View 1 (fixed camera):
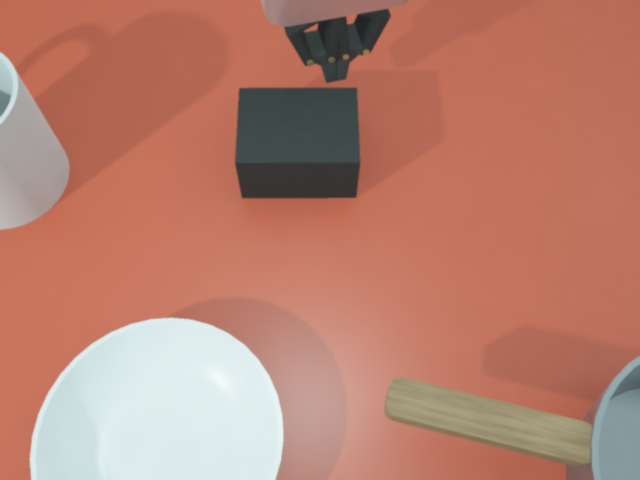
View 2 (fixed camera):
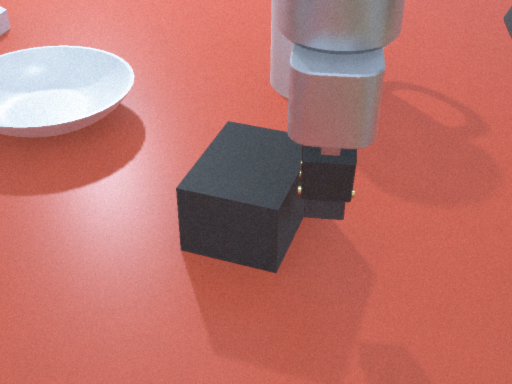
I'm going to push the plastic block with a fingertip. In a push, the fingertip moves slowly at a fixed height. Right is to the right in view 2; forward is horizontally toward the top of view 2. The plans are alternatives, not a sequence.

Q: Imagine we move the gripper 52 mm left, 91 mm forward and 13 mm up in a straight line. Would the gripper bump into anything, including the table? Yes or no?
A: Yes

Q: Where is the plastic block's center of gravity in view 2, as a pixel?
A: [250, 192]

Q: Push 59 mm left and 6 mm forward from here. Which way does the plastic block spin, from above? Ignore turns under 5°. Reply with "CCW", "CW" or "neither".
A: CW

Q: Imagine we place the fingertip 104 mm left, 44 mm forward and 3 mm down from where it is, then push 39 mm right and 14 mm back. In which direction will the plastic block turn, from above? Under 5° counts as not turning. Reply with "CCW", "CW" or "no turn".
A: CCW

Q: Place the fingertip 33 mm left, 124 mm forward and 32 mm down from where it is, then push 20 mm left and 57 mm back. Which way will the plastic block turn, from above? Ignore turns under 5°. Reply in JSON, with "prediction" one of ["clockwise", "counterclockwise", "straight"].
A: {"prediction": "counterclockwise"}

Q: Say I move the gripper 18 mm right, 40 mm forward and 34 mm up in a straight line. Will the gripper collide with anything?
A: No.

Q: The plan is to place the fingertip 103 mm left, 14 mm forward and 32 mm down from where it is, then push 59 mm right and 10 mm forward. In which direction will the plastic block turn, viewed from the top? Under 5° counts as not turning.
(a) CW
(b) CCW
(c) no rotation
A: b

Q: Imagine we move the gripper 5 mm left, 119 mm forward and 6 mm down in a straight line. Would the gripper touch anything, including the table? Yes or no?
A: Yes
